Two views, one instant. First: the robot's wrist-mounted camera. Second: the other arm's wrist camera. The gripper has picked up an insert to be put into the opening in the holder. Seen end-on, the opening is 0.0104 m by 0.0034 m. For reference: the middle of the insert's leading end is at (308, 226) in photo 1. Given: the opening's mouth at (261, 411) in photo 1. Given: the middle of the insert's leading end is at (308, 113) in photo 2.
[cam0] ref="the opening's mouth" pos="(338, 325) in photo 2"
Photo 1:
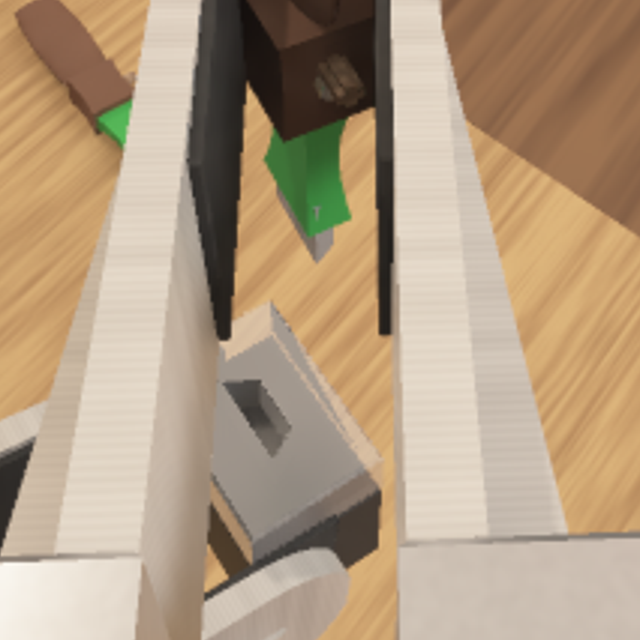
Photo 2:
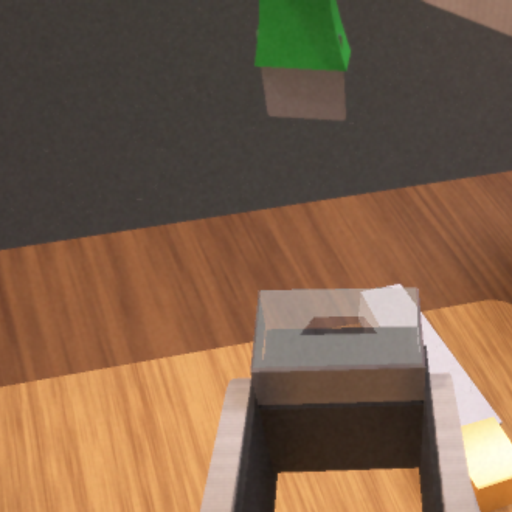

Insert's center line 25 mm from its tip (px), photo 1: (303, 48)
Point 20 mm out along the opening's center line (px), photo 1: (253, 309)
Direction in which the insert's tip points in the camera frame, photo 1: [-0.07, 0.68, 0.73]
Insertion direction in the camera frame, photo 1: [-0.07, 0.69, 0.72]
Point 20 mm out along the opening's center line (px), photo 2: (327, 194)
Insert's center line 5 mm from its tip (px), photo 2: (304, 67)
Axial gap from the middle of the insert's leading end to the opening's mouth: 25.6 mm
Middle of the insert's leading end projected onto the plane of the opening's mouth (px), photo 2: (326, 290)
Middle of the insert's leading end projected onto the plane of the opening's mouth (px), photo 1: (310, 364)
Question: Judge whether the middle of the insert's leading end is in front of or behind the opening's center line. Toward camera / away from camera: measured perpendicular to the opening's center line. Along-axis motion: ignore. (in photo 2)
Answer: Behind
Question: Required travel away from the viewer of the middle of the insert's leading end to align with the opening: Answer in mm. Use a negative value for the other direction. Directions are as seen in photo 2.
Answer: -7.1
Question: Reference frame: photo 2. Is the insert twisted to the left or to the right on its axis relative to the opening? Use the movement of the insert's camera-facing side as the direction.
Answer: Left
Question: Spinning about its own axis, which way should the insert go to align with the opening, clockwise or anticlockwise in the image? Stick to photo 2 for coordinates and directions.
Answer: It should go anticlockwise.
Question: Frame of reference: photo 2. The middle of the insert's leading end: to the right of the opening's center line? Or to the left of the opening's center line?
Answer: Left
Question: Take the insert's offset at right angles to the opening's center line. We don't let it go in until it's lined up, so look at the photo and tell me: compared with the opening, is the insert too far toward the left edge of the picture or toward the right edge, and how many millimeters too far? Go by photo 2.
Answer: Toward the left edge, 1.3 mm
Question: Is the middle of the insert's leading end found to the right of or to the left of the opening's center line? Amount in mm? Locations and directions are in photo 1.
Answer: Right, 5.3 mm
